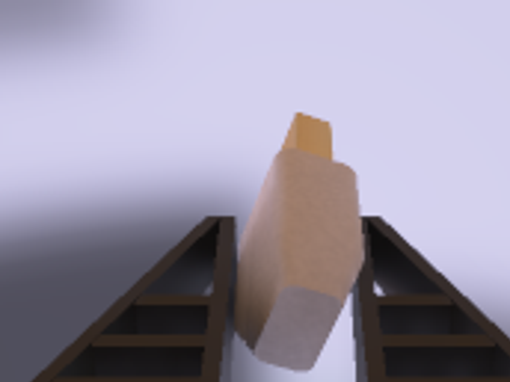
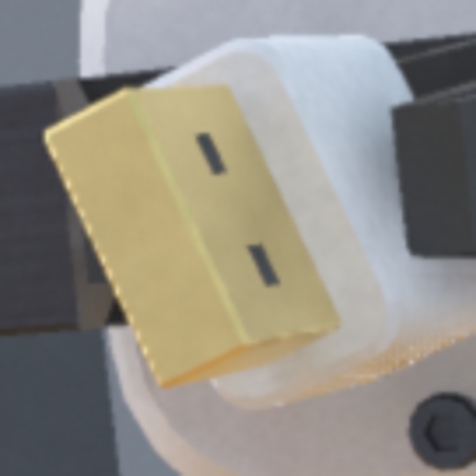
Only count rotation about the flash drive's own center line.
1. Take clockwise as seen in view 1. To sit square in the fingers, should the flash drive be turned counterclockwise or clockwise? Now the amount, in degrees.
20° counterclockwise

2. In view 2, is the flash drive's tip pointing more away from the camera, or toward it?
toward

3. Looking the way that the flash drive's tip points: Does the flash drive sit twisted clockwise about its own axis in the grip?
yes
